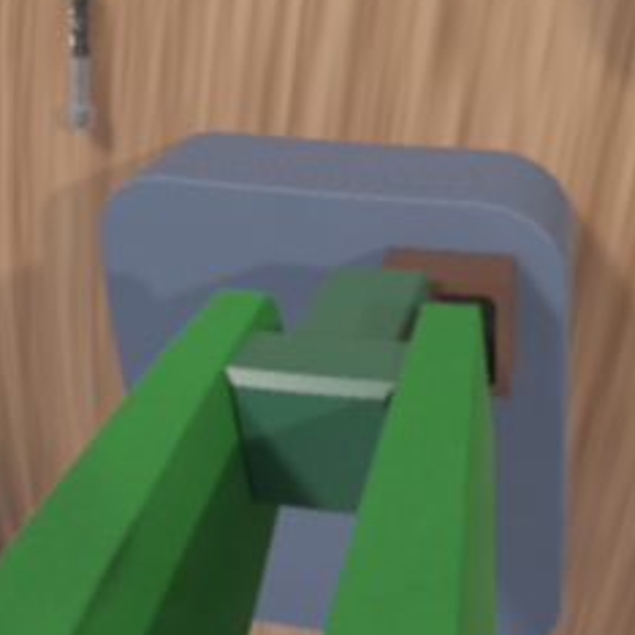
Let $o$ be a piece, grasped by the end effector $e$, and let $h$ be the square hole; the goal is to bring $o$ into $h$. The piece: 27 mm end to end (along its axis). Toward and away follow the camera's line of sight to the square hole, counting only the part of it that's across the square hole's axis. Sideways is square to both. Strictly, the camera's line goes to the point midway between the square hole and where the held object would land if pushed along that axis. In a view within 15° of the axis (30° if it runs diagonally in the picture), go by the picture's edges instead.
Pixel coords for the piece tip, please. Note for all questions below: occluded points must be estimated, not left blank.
x=381, y=311
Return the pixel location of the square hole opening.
x=442, y=339
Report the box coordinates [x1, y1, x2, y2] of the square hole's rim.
[386, 288, 497, 387]
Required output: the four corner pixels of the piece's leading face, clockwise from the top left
x=330, y=265, x=426, y=270, x=432, y=355, x=339, y=349
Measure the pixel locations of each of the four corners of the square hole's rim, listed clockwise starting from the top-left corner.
x=386, y=288, x=496, y=295, x=497, y=387, x=392, y=380
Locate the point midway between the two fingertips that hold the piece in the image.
x=359, y=357
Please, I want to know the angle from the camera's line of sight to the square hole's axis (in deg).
31.3°
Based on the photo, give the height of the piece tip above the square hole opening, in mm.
1.8 mm
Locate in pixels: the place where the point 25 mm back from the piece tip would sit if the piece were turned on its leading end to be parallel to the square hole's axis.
x=321, y=442
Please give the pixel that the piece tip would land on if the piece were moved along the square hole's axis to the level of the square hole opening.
x=385, y=304
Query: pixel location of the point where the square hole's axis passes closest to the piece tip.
x=440, y=347
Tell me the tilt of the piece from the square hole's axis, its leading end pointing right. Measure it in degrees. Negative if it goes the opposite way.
0.0
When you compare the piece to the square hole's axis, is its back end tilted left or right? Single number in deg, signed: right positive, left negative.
0.0
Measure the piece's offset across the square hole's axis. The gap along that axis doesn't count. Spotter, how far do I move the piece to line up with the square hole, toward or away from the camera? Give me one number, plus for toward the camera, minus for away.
-1.6 mm
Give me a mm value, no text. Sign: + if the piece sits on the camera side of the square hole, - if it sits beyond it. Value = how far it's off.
1.6
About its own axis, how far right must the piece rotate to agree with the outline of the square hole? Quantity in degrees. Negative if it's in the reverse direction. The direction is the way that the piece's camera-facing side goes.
1.8
